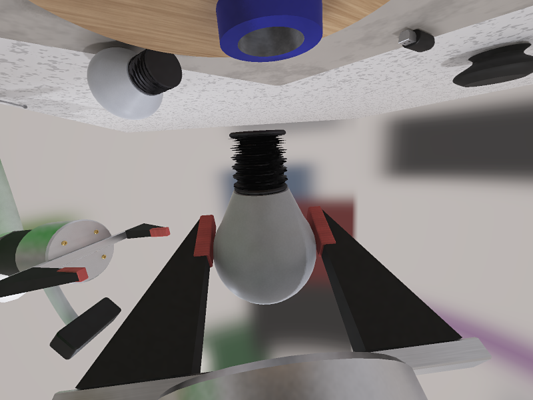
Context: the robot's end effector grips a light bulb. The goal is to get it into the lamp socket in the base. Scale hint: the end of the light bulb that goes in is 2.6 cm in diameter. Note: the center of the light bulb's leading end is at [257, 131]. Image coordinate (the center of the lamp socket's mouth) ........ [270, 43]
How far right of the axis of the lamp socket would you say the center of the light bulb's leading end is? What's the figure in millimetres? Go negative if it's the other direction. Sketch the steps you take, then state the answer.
Leading end at [257, 131], lamp socket at [270, 43]
Gap along the axis ≈ 33.2 mm
Pushed straight in, it lands at [249, 45]
Its miss has a component of 21.0 px left
Scale that way ≈ 2.48 px/mm
Offset = 21.0 / 2.48 = 8.5 mm
Answer: -8.5
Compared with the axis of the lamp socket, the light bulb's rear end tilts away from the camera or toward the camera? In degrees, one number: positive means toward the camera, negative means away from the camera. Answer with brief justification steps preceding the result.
Leading end at [257, 131]
50 mm back along its center line: [263, 235]
If it were straight, that would be at [266, 236]
The difference has a component of 0.9 px away from the camera
At about 0.81 px/mm, that's 0.9 / 0.81 = 1.1 mm
Its rear end leans asin(1.1 / 50) = 1° that way, so its leading end points toward the camera
Answer: -1
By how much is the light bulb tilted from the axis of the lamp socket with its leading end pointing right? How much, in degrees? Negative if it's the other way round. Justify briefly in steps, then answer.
Leading end at [257, 131]
50 mm back along its center line: [263, 235]
If it were straight, that would be at [266, 236]
The difference has a component of 2.8 px left
At about 2.01 px/mm, that's 2.8 / 2.01 = 1.4 mm
Its rear end leans asin(1.4 / 50) = 2° that way, so its leading end points right
Answer: 2
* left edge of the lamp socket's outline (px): [237, 46]
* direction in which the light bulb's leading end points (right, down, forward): [-0.05, -0.96, -0.27]
